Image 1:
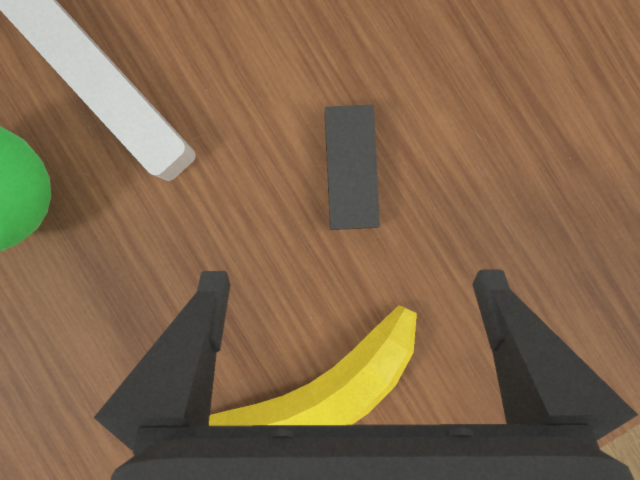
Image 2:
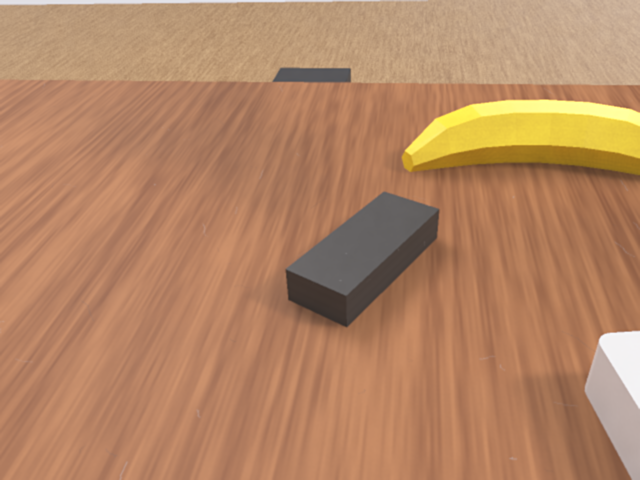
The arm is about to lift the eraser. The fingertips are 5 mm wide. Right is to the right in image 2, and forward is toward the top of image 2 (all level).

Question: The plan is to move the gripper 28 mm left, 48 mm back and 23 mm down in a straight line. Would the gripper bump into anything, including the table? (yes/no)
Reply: no
